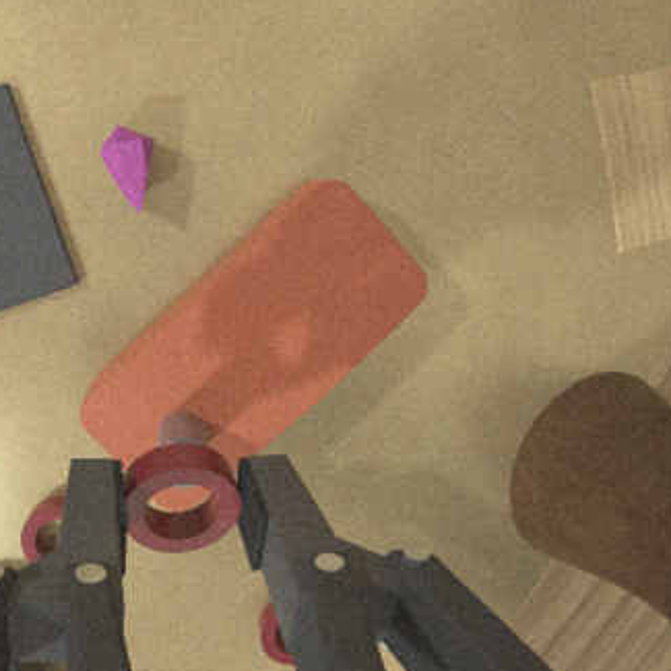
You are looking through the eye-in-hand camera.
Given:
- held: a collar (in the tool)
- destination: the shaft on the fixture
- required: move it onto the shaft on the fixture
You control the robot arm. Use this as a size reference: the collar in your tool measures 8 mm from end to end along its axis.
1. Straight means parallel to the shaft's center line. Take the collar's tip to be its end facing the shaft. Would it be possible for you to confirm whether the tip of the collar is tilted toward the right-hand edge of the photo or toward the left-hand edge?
It is tilted toward the left-hand edge.
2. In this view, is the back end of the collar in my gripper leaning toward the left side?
No
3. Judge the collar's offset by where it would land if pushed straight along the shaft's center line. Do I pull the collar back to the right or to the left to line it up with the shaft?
right
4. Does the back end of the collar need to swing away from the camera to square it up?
No
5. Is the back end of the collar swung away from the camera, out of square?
Yes
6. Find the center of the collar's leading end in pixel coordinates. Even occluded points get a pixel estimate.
x=177, y=485
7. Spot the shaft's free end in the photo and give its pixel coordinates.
x=183, y=463
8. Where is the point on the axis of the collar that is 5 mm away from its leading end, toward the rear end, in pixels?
x=180, y=502
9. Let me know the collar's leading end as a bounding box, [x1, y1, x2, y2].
[120, 442, 233, 525]
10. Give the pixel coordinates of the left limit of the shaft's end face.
x=155, y=464
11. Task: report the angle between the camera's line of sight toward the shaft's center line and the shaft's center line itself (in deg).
21°
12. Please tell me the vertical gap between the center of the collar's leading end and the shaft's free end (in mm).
13.2 mm
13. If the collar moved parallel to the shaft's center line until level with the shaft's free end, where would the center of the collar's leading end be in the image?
x=177, y=463
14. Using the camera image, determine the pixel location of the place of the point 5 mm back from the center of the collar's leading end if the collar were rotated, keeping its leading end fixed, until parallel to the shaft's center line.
x=177, y=495
